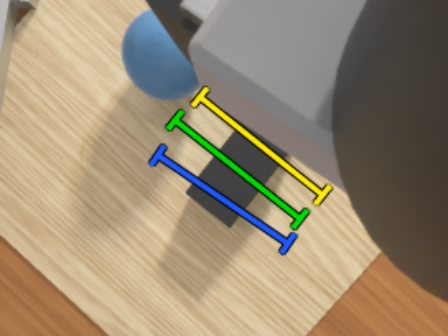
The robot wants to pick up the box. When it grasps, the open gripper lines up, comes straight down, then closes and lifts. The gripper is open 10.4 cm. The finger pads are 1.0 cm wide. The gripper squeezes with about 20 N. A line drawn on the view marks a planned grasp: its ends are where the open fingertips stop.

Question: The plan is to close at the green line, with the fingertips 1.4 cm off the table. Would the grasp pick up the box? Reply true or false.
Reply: true
